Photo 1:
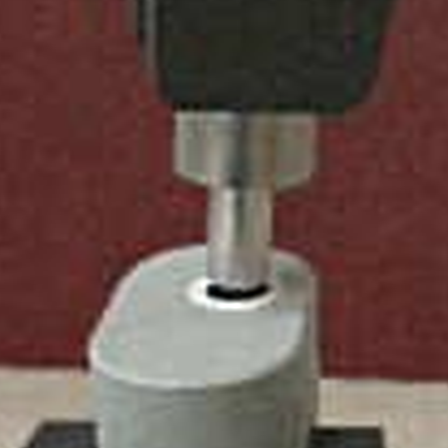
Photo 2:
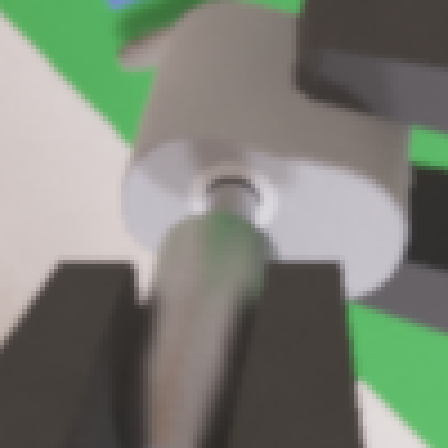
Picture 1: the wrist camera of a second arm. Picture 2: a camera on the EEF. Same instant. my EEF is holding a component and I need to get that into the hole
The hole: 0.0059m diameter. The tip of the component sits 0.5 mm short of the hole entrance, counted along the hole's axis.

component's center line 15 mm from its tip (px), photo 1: [246, 123]
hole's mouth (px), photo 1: [237, 289]
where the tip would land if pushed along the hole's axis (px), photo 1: [236, 289]
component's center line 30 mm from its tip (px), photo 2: [191, 393]

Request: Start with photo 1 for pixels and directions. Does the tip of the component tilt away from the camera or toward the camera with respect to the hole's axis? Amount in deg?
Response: 0°
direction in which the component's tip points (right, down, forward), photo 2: [-0.01, -0.60, 0.80]
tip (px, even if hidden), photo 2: [232, 202]
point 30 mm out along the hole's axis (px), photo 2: [191, 411]
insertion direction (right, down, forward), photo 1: [-0.03, 0.86, 0.52]
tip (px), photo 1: [236, 285]
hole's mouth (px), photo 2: [233, 199]

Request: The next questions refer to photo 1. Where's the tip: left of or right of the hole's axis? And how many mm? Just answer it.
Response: 0 mm
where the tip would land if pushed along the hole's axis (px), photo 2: [233, 199]
